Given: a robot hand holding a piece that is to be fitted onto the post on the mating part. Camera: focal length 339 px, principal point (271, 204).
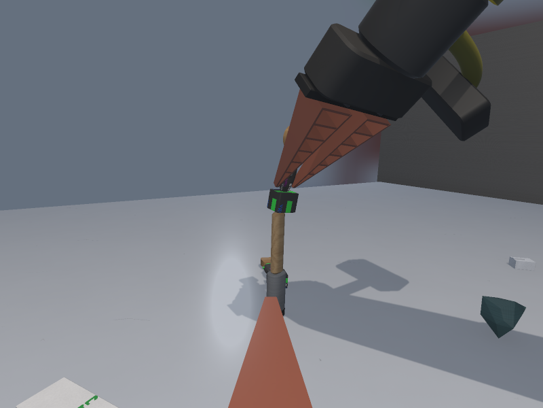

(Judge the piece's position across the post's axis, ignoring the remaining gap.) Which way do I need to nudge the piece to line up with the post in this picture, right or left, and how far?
Left, 2 mm
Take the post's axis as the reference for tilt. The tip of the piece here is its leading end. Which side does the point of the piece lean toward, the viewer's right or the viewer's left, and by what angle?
The viewer's left, 8°
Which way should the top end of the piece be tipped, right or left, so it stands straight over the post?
It should be tipped left.
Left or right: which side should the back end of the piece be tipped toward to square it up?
Left
